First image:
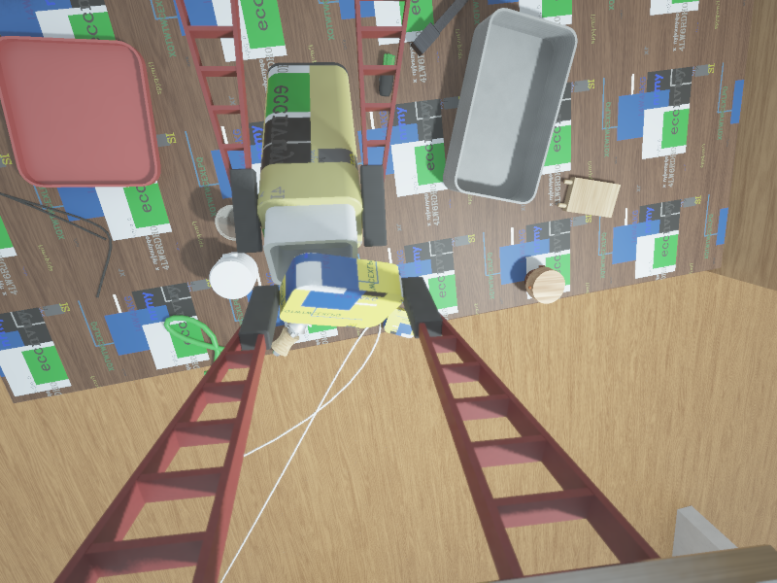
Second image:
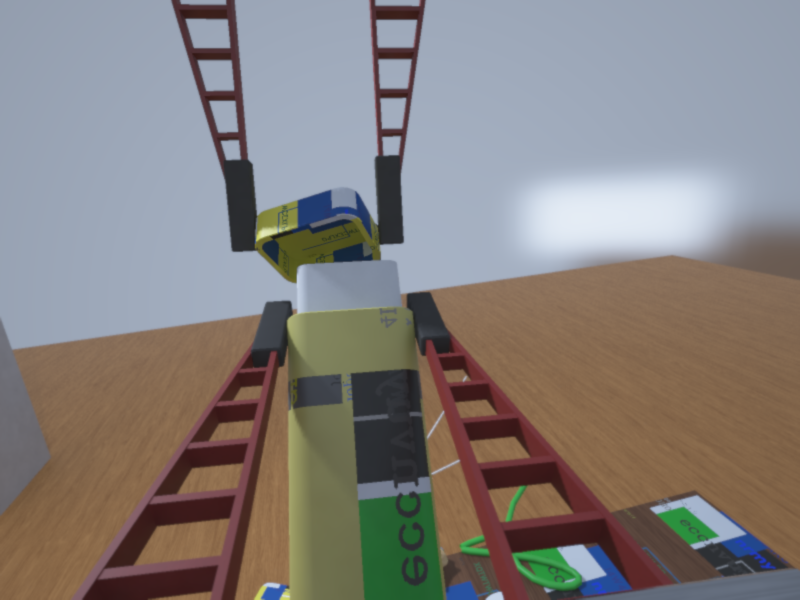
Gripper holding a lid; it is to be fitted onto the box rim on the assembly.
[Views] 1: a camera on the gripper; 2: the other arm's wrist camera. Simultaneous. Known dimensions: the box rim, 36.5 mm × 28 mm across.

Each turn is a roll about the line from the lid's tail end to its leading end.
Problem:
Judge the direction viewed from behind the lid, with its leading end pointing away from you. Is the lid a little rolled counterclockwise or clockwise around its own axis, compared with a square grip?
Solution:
Clockwise
